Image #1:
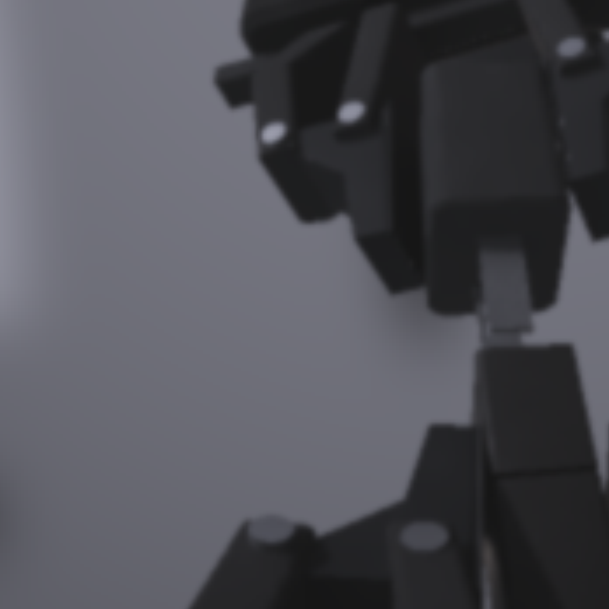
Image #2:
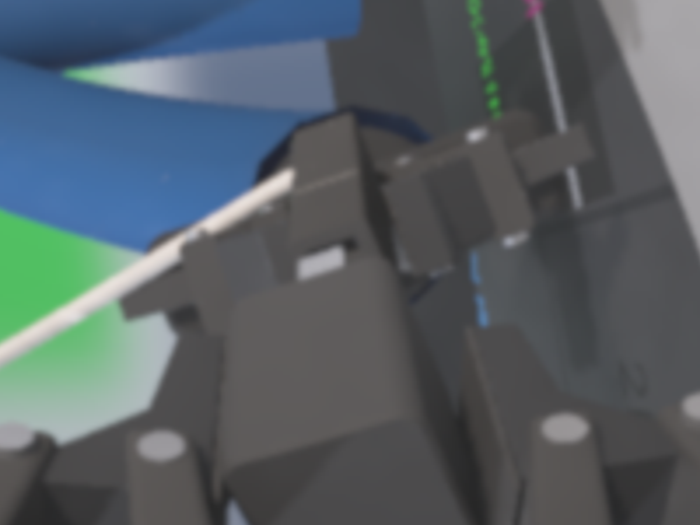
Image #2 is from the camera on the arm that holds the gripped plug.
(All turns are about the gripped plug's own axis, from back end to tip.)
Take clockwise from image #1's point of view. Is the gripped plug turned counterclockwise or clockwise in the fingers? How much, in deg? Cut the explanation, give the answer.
clockwise, 20.8°
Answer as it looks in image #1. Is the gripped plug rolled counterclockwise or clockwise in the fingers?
clockwise
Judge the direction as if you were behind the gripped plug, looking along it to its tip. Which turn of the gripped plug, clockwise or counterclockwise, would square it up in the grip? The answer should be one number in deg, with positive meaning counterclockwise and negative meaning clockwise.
-20.8
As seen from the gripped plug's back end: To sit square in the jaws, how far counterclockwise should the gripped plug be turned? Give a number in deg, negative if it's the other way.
-20.8
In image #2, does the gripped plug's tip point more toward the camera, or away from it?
away
